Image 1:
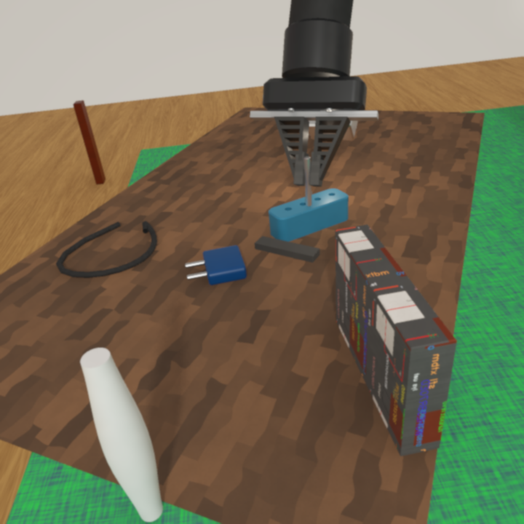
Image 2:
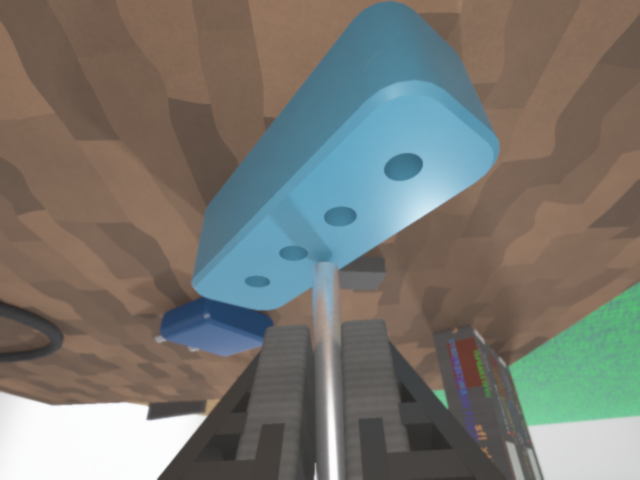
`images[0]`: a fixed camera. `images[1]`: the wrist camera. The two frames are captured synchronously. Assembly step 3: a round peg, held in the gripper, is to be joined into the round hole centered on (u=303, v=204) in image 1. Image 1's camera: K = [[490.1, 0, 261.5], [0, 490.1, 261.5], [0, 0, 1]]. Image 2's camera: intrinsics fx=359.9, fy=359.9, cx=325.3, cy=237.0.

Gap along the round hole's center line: 1.3 mm
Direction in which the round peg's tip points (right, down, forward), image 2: [-0.04, -0.82, 0.57]
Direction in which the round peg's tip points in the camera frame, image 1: [0.09, 0.85, 0.53]
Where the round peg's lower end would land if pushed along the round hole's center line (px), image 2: (324, 261)
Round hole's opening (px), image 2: (293, 253)
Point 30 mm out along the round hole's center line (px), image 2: (291, 395)
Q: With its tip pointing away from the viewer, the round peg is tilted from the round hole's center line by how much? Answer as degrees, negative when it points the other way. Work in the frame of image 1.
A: -0.5
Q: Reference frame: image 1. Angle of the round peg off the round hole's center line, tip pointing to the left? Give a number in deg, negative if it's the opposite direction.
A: 0.1
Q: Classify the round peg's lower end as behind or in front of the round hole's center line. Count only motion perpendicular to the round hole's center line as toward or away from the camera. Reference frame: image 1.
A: In front
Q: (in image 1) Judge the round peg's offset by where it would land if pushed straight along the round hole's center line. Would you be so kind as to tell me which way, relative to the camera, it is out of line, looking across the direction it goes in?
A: Toward the camera
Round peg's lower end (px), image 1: (308, 205)
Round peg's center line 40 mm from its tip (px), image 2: (333, 468)
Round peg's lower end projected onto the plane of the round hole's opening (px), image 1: (308, 206)
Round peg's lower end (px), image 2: (324, 266)
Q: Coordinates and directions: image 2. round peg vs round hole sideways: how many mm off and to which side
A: 7.2 mm, right
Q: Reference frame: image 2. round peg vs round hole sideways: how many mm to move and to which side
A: 7.2 mm, left
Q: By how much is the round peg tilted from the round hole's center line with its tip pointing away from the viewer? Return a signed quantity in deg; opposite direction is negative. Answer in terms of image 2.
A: 0.5
